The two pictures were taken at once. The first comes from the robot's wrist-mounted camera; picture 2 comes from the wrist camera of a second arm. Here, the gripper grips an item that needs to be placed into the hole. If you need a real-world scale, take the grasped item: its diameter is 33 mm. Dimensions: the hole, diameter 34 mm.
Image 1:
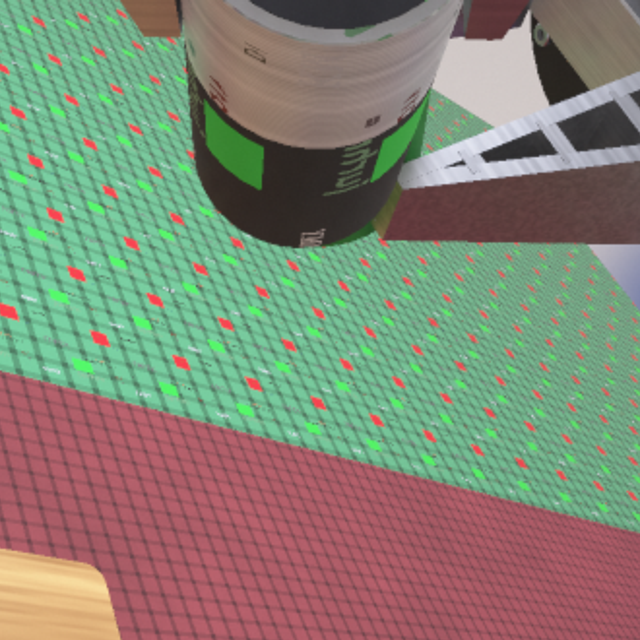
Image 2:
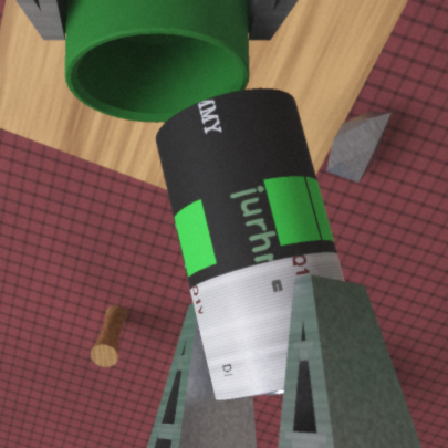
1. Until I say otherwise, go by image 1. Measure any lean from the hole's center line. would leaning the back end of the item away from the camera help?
yes

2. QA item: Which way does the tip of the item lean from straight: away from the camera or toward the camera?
The tip leans 12° away from the camera.

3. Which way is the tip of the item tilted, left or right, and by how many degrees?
Left, 4 degrees

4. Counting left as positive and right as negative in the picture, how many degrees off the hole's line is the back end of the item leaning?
-4°

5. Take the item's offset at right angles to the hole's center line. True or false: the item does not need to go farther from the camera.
False

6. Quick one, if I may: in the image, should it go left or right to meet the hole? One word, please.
right

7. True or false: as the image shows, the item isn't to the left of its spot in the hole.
False
